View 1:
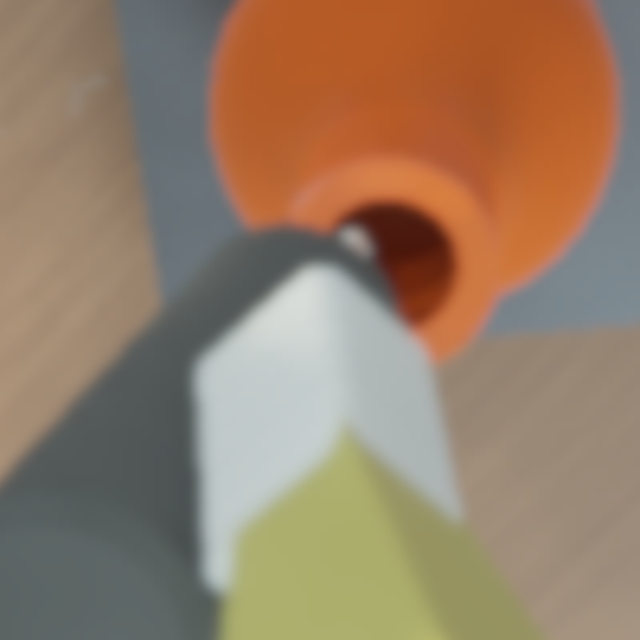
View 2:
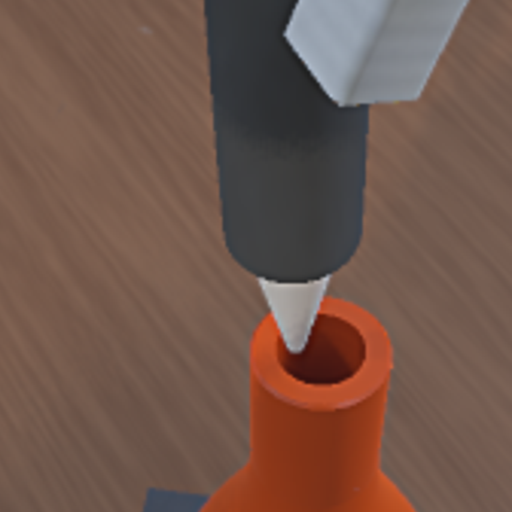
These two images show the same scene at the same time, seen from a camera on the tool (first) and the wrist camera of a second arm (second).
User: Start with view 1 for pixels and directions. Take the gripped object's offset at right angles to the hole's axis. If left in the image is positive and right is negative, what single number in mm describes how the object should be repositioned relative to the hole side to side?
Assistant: -2.7 mm
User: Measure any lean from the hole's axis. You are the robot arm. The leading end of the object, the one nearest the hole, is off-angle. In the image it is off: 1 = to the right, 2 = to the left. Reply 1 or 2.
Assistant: 1
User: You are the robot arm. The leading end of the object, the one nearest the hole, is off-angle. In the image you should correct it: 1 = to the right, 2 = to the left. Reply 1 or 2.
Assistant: 2
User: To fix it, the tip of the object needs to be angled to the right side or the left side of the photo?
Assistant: It needs to be angled to the left side.
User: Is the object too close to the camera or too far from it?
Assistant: Too close
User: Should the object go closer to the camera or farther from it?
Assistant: Farther
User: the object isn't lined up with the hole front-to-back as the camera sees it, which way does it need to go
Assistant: back, away from the camera
